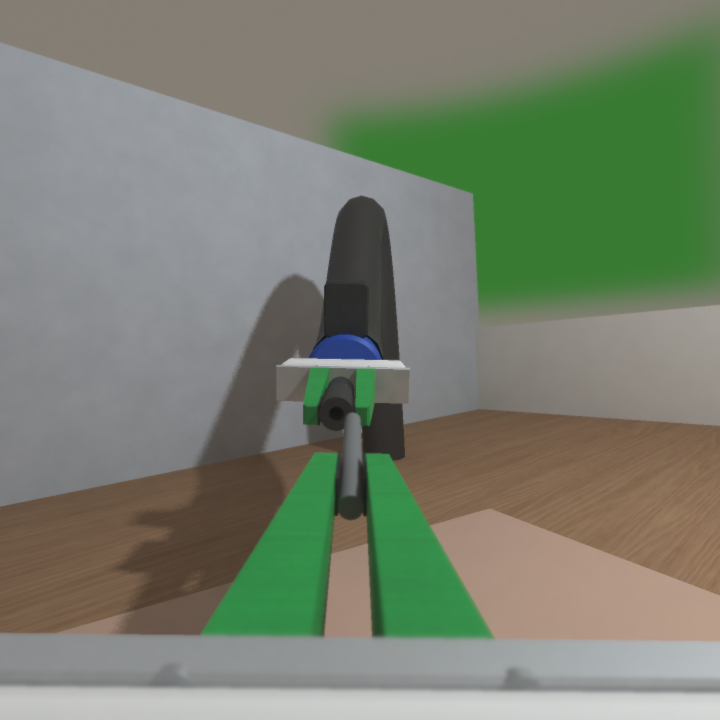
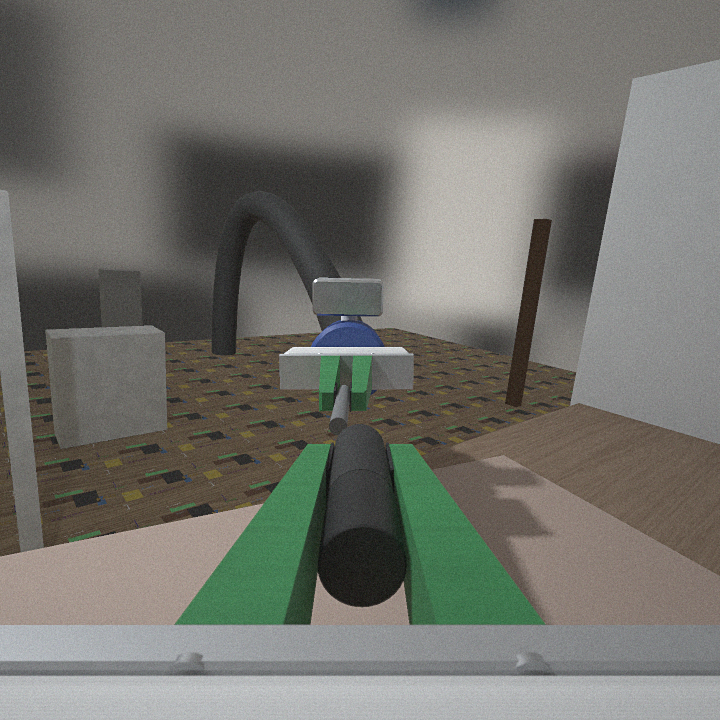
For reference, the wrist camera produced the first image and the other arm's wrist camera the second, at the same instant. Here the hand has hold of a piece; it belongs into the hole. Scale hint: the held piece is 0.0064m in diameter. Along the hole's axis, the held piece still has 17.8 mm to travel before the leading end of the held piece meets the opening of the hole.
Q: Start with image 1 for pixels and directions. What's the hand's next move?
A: Swing the piece's back end 2° up in the image, pivoting on its tip. Move the piece 7.4 mm left and 1.6 mm down in the image. Then push it straight in.
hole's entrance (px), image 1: (336,414)
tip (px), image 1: (352,420)
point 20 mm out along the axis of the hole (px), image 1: (334,425)
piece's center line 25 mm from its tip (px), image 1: (352,440)
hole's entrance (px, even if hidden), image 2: (359,448)
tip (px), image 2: (338,426)
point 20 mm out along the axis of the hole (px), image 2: (359,429)
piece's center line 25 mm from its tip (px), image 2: (340,411)
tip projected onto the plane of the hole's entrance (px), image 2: (335,442)
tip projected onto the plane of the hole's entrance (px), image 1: (352,410)
